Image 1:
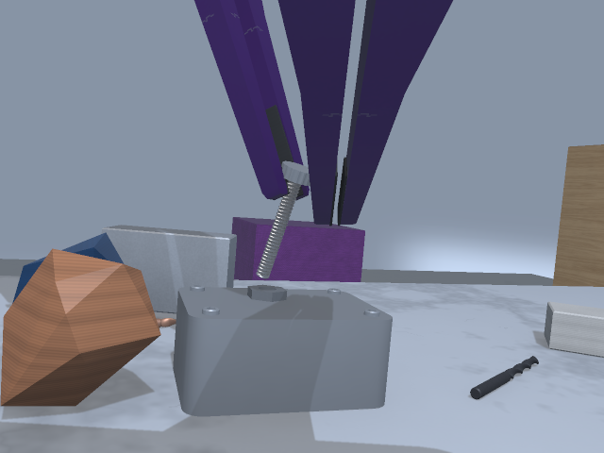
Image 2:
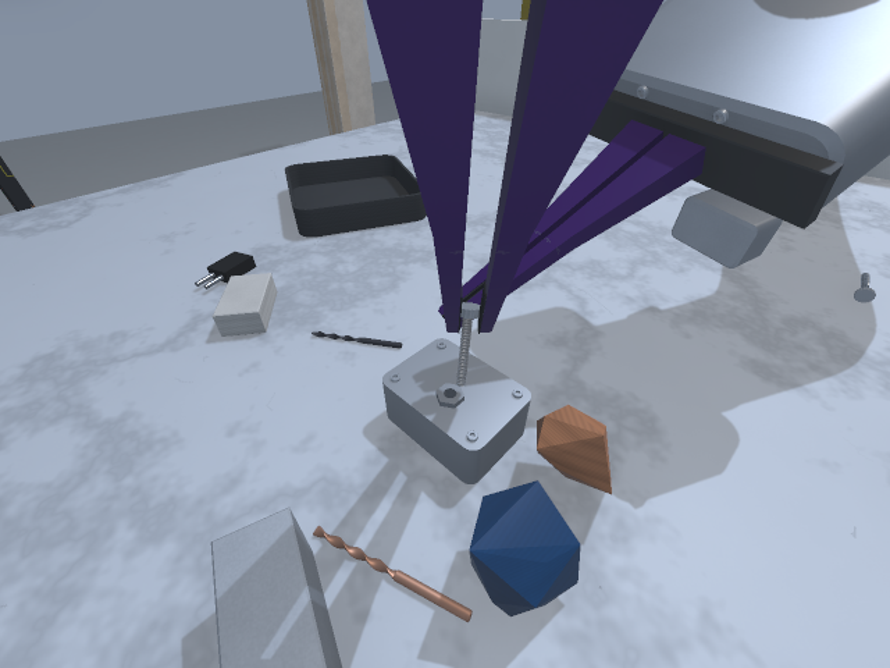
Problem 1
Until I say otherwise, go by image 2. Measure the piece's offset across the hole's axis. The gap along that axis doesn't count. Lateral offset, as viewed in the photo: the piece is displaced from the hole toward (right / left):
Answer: Right
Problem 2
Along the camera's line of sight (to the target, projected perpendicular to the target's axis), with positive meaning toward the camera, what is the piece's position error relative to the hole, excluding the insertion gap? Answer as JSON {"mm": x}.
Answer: {"mm": -1}
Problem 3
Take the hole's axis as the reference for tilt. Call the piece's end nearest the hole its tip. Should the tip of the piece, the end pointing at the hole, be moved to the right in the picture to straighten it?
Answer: Yes
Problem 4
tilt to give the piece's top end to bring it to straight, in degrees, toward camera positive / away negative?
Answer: +19°
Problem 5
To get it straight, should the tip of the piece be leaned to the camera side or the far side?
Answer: Lean it 19° to the far side.
